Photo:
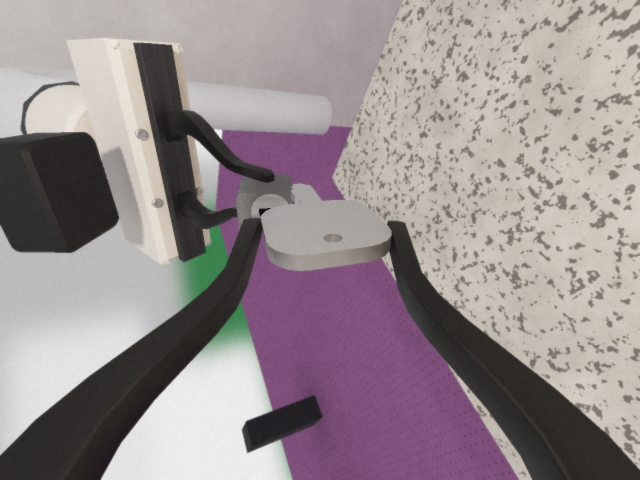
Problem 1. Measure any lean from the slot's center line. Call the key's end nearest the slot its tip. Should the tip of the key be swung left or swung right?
It should be swung right.
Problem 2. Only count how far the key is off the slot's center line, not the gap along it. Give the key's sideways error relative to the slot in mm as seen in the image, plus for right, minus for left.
+9.4 mm
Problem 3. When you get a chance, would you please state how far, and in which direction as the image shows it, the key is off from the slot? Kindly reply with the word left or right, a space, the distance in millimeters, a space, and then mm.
right 9.4 mm
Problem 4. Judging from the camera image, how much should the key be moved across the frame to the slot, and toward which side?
9.4 mm toward the left
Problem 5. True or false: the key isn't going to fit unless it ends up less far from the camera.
False
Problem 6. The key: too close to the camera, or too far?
Too close
